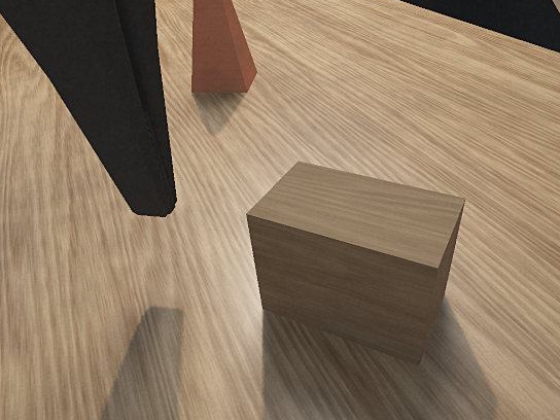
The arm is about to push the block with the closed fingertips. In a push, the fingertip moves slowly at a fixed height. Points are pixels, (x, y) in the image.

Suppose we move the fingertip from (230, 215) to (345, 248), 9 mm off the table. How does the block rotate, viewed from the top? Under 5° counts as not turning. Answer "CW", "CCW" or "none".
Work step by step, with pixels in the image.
In the image, it goes mostly right.
The center of mass is at (355, 258). Projected to the push's height, it's at (354, 285).
The push's line passes above the center of mass.
Pushing right, above the center of mass, turns it clockwise.
Answer: CW
